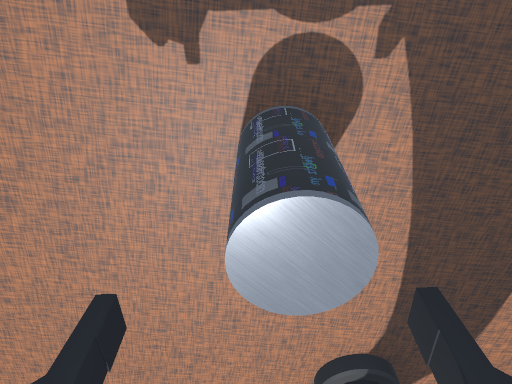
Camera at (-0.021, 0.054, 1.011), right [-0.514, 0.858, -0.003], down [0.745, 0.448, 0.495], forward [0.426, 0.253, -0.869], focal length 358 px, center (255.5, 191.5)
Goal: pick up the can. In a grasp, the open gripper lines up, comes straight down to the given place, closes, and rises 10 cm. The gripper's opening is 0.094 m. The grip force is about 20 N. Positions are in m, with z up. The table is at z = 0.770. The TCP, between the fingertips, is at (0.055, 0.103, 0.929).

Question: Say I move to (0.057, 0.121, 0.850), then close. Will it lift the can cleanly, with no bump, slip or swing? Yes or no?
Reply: Yes

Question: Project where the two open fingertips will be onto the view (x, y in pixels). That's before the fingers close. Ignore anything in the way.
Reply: (201, 211) and (378, 206)

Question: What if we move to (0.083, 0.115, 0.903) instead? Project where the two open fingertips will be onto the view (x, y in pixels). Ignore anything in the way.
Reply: (144, 313) and (363, 309)
